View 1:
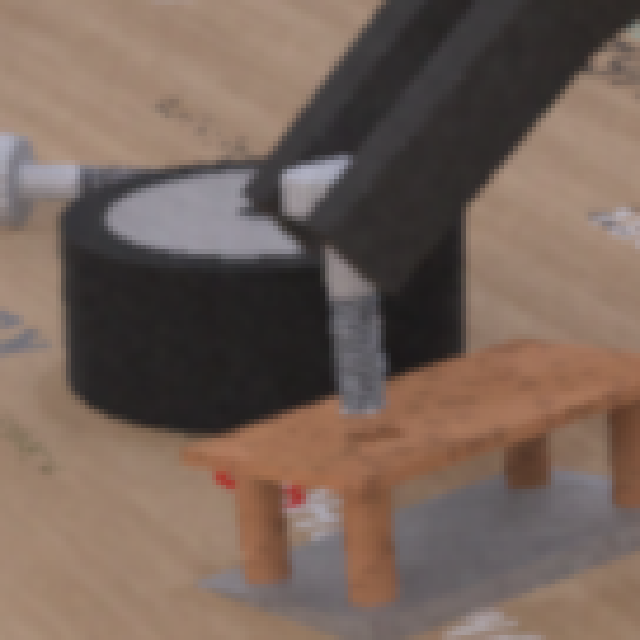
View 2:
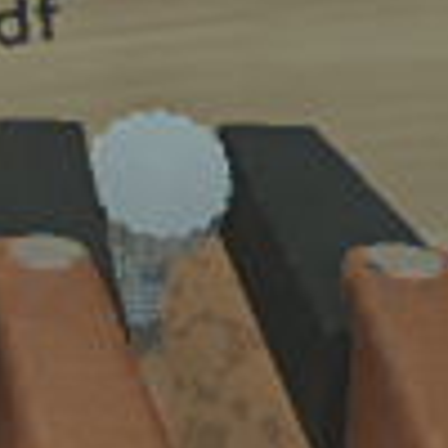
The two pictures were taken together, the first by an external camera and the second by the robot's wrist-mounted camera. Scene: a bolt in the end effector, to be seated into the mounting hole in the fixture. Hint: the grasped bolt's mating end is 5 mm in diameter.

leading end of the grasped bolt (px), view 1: (363,409)
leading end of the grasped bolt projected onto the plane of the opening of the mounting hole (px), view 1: (365,434)
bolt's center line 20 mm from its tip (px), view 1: (346,210)
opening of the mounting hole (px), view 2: (127,326)
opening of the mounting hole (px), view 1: (378,432)
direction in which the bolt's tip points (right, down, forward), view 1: [0.12, 0.89, 0.44]
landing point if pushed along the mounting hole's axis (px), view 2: (130,314)

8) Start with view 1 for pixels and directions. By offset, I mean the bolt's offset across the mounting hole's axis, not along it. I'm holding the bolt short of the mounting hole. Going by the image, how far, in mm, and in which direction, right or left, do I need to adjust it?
1.3 mm, right
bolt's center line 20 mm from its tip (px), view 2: (154,196)
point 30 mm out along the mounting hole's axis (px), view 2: (160,164)
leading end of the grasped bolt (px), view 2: (133,302)
